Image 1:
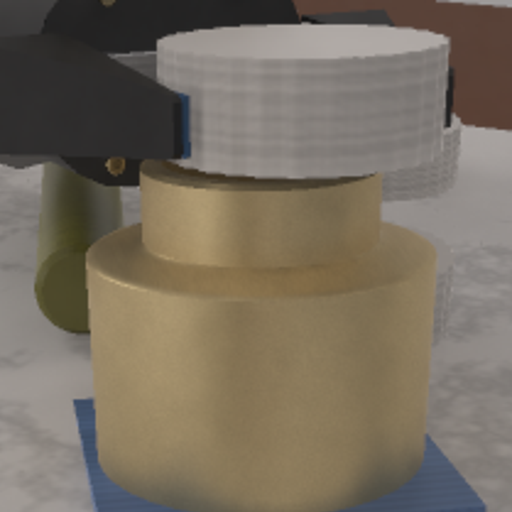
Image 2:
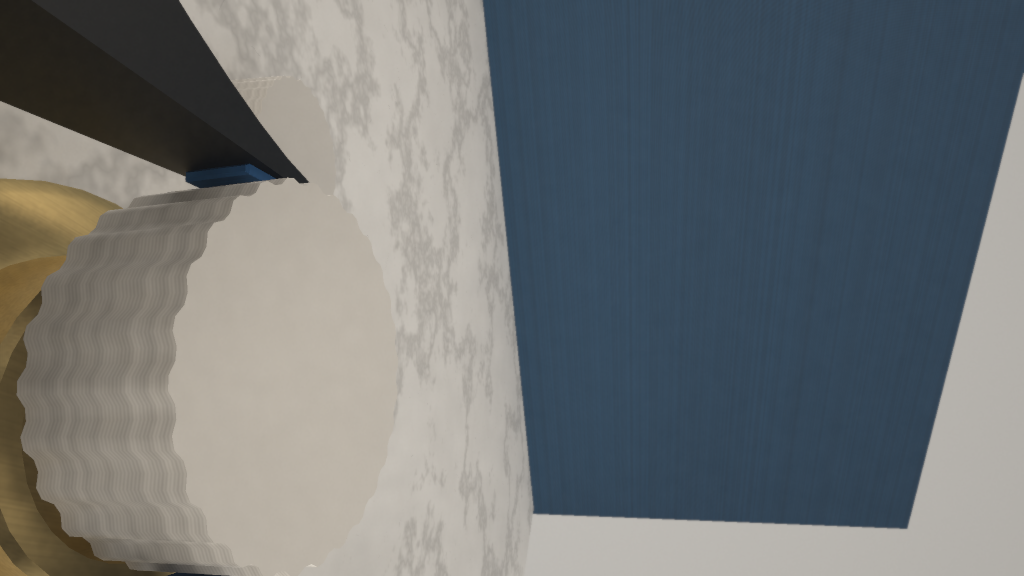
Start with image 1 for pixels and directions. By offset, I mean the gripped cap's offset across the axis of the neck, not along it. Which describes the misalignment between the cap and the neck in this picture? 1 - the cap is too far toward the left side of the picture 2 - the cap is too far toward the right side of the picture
2
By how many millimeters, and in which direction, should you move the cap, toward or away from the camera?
1.1 mm away from the camera
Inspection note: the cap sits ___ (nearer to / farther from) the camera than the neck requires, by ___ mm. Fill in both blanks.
Nearer to, 1.1 mm
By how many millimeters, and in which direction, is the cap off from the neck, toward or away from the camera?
1.1 mm toward the camera
